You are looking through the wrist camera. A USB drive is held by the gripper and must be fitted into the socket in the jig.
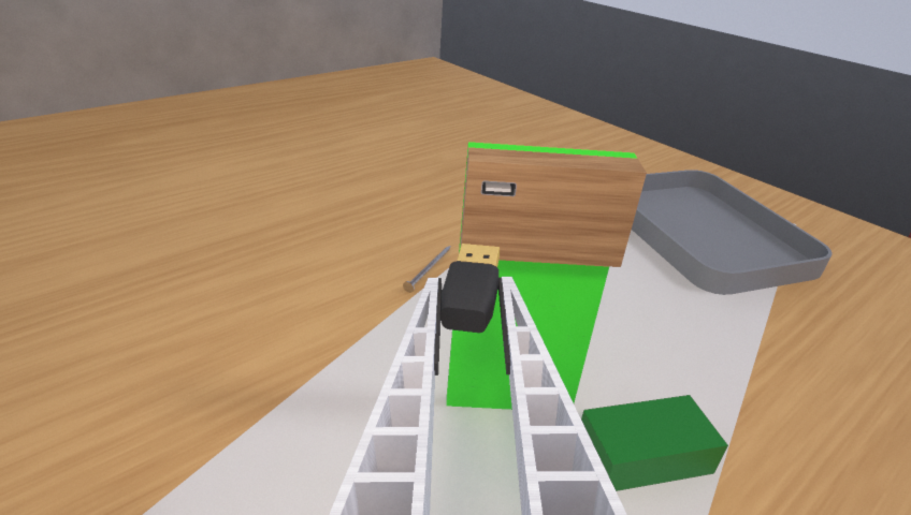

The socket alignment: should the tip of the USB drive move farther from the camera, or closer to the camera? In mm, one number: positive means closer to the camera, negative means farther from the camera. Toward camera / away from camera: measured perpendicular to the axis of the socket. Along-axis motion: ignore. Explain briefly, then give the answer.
Tip at (480, 250), socket at (498, 188)
Gap along the axis ≈ 45.5 mm
Pushed straight in, it lands at (476, 186)
Its miss has a component of 4.3 px closer to the camera
Scale that way ≈ 2.36 px/mm
Offset = 4.3 / 2.36 = 1.8 mm
Final answer: -1.8

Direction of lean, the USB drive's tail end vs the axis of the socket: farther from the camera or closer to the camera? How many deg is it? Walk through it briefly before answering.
Tip at (480, 250)
30 mm back along its center line: (464, 316)
If it were straight, that would be at (484, 309)
The difference has a component of 6.9 px farther from the camera
At about 2.86 px/mm, that's 6.9 / 2.86 = 2.4 mm
Its tail end leans asin(2.4 / 30) = 5° that way, so its tip points closer to the camera
Final answer: 5° farther

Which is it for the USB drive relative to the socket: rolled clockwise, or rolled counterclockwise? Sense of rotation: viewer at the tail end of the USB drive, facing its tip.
Counterclockwise

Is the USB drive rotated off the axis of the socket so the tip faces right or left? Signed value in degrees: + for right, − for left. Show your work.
Tip at (480, 250)
30 mm back along its center line: (464, 316)
If it were straight, that would be at (484, 309)
The difference has a component of 20.6 px left
At about 3.63 px/mm, that's 20.6 / 3.63 = 5.7 mm
Its tail end leans asin(5.7 / 30) = 11° that way, so its tip points right
Final answer: 11
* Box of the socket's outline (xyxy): [481, 181, 516, 195]
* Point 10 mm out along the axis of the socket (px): (500, 200)
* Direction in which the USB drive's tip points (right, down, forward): [0.19, -0.62, 0.76]
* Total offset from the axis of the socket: 8.4 mm
